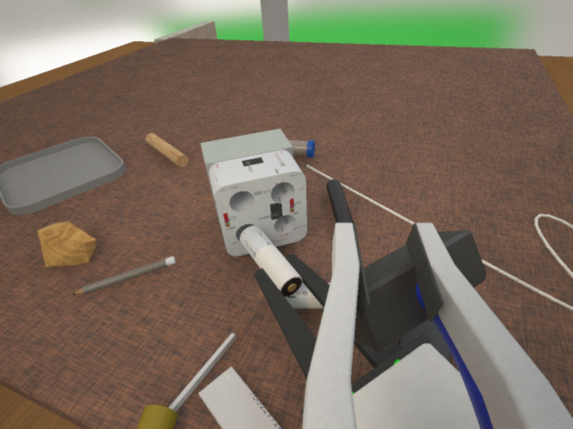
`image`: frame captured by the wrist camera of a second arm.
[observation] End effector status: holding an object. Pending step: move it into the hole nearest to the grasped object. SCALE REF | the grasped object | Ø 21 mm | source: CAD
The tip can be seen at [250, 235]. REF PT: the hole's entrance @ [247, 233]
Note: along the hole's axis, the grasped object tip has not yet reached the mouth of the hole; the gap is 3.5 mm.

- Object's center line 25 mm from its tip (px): [263, 251]
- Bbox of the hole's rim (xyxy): [235, 224, 259, 242]
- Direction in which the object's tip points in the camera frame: [-0.52, -0.53, 0.67]
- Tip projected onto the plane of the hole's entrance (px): [249, 232]
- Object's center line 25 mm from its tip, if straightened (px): [256, 253]
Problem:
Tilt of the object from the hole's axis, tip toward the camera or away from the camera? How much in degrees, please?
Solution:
3 deg toward
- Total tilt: 15 deg
